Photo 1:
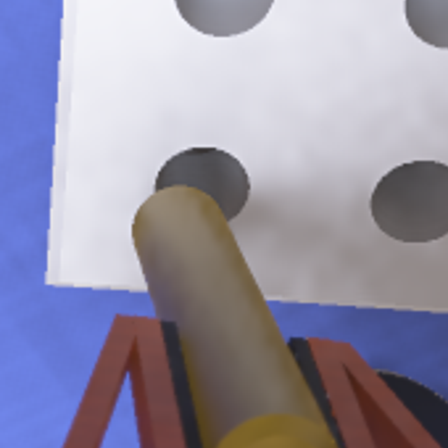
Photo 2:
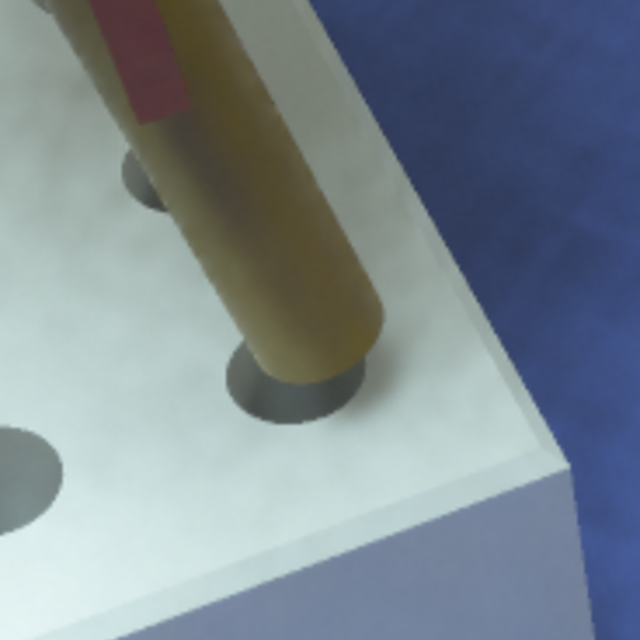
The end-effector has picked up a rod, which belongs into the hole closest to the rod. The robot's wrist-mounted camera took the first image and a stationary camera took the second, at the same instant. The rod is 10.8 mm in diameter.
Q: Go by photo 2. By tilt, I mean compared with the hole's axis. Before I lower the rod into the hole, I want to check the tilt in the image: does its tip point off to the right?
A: Yes
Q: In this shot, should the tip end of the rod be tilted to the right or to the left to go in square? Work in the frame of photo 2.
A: It should be tilted to the left.
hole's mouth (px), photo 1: (201, 188)
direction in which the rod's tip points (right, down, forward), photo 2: [0.22, 0.57, 0.79]
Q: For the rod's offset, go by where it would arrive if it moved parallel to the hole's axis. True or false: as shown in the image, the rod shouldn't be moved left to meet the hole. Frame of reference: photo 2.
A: False
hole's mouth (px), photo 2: (295, 370)
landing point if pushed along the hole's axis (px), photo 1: (175, 202)
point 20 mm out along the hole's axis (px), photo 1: (210, 278)
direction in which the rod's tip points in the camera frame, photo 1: [0.04, -0.30, 0.95]
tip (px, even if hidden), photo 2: (324, 340)
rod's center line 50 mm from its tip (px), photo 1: (250, 411)
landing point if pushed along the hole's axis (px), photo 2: (334, 386)
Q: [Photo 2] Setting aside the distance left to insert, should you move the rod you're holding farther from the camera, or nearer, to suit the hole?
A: Farther
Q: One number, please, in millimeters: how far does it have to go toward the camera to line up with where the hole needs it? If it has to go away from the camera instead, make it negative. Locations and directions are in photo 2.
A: -2 mm
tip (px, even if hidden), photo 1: (176, 226)
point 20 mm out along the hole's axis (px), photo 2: (257, 198)
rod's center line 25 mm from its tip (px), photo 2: (203, 126)
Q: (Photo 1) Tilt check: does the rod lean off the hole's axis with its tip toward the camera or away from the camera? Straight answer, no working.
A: away
